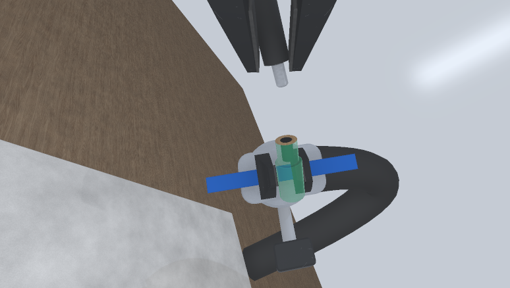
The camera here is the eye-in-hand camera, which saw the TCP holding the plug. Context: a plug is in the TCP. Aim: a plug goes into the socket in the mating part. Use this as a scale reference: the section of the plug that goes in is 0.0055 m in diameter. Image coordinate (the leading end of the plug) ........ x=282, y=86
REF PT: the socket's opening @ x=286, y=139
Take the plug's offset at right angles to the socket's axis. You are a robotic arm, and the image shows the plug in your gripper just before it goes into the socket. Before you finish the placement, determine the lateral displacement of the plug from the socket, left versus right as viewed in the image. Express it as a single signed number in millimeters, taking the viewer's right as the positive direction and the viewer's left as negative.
+1.3 mm
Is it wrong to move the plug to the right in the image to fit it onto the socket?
Yes
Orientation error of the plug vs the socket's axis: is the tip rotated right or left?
right
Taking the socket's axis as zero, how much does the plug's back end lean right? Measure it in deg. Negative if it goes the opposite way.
-7
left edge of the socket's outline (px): x=280, y=140
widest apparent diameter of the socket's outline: 12 px
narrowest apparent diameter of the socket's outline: 6 px
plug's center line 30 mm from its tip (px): x=265, y=15
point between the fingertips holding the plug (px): x=274, y=61
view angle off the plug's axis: 75 degrees
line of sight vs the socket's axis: 63 degrees
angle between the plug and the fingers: 45 degrees
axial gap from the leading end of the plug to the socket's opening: 27.0 mm
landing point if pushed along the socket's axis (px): x=288, y=138
